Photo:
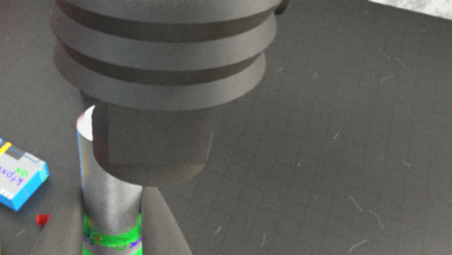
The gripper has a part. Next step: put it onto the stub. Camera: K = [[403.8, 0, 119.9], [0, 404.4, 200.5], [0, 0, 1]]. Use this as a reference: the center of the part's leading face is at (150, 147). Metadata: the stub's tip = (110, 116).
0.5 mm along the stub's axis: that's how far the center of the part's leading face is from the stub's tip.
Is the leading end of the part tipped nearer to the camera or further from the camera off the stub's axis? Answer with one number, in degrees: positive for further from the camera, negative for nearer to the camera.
1

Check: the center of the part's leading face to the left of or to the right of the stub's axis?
Right

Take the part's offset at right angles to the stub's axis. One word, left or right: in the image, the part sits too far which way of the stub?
right

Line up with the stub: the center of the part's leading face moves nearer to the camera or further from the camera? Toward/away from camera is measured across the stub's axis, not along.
Further

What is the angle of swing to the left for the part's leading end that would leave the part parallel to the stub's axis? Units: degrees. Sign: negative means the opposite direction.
-1

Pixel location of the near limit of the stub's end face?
(109, 132)

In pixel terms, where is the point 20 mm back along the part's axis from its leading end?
(156, 70)

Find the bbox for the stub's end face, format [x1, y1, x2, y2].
[84, 102, 137, 132]

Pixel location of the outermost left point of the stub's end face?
(84, 116)

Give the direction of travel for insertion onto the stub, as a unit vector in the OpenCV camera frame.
[0.00, 0.71, 0.71]

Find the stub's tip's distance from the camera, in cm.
11.0 cm

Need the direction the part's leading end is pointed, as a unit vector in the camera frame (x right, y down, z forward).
[-0.01, 0.69, 0.73]

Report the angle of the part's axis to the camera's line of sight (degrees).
51 degrees

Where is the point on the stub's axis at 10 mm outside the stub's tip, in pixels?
(110, 82)

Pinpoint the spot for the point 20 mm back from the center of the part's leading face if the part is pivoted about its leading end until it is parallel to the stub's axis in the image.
(155, 69)

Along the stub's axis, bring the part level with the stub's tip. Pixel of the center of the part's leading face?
(149, 149)

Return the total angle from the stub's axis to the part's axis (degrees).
2 degrees
